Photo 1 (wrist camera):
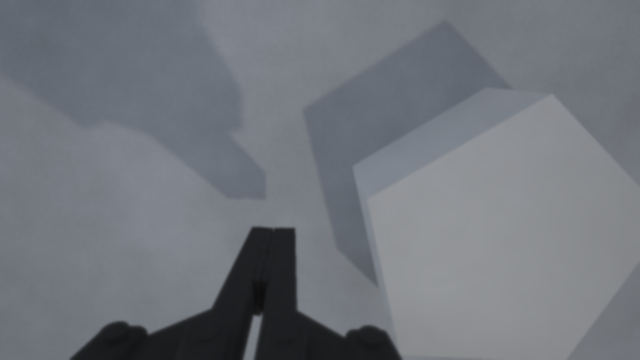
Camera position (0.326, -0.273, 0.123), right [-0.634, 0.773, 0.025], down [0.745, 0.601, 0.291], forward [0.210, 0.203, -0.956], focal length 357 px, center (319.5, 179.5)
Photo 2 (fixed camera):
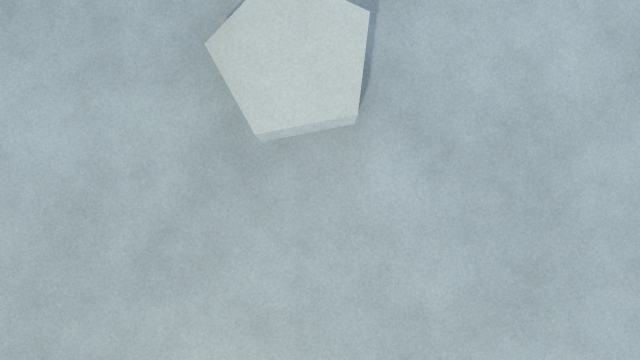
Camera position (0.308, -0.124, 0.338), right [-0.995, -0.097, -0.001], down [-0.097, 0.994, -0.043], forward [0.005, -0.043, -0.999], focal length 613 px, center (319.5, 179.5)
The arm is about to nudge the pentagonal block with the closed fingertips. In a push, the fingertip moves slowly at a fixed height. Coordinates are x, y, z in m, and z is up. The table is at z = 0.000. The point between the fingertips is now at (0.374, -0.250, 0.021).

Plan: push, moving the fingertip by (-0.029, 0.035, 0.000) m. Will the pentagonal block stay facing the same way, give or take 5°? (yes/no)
yes
